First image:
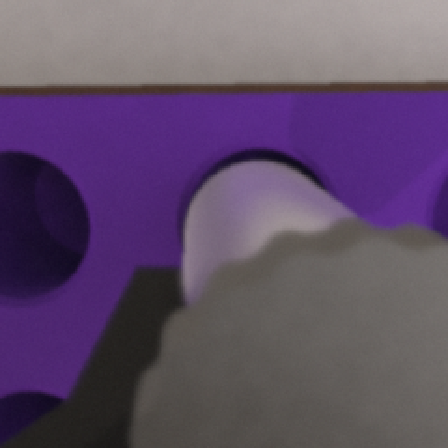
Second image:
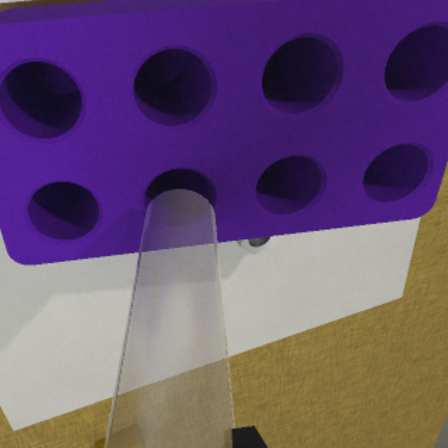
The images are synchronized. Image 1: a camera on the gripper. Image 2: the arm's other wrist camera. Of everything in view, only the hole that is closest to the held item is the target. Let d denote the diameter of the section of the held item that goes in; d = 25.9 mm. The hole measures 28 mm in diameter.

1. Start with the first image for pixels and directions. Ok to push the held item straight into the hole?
No. Swing the held item's tail end 11° left, pivoting on its tip. Shift the held item 1.3 mm left. Then slide it straight in.
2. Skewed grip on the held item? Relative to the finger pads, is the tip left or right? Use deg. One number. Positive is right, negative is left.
-11
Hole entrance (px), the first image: (260, 224)
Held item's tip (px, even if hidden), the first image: (259, 234)
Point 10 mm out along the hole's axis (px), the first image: (253, 231)
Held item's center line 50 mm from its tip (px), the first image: (283, 284)
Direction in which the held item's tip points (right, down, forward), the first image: [-0.18, -0.20, 0.96]
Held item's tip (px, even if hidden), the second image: (180, 217)
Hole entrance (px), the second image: (178, 201)
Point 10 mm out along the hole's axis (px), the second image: (183, 215)
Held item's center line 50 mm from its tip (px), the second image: (175, 330)
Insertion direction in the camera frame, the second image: [-0.10, -0.43, 0.89]
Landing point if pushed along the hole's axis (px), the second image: (175, 200)
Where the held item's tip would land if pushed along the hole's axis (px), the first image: (267, 226)
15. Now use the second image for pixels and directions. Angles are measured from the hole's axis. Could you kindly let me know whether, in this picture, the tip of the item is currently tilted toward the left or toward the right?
The tip is tilted toward the right.
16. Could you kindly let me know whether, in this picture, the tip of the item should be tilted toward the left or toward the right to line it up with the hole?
The tip should be tilted toward the left.
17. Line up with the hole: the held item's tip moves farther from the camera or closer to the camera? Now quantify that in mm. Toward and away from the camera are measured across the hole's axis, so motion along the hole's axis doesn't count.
Farther, 0.7 mm
